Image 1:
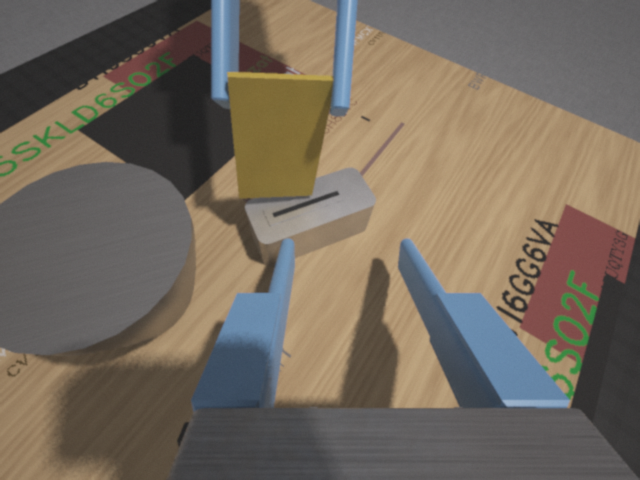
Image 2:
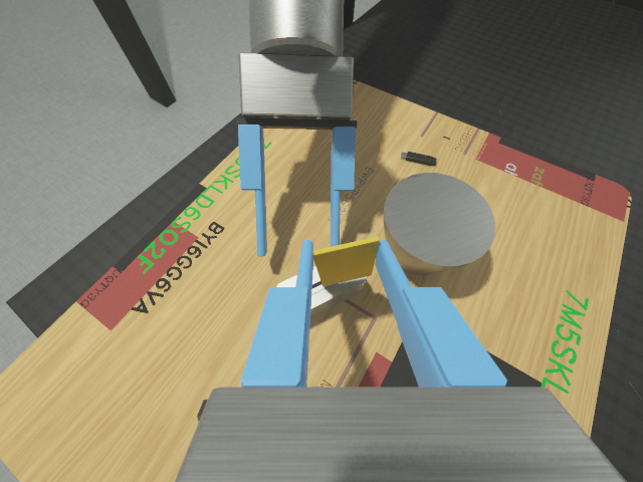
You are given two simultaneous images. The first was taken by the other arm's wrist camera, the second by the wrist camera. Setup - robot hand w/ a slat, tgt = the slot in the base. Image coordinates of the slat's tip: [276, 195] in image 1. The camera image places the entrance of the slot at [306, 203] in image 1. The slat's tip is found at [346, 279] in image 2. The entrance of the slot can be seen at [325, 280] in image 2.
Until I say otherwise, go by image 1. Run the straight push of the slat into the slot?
No. Tilt the slat's tail end 6° left and 3° toward the camera, pivoting on its leading end. Roll it 15° counterclockwise, as seen from its tail end. Move the slat 0.0178 m right and 0.0028 m toward the camera. Then push it straight in.

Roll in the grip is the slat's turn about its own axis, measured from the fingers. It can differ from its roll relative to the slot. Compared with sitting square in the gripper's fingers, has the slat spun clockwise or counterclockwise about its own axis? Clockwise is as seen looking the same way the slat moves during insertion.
counterclockwise
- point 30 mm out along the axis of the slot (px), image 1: [307, 170]
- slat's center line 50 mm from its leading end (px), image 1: [280, 125]
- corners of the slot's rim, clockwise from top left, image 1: [272, 213], [337, 190], [339, 194], [274, 217]
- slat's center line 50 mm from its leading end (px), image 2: [345, 259]
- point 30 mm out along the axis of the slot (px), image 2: [326, 267]
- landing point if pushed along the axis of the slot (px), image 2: [346, 281]
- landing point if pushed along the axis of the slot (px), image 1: [276, 200]

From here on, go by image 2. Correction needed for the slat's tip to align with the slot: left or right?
left

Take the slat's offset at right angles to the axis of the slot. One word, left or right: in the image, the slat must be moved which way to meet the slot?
left
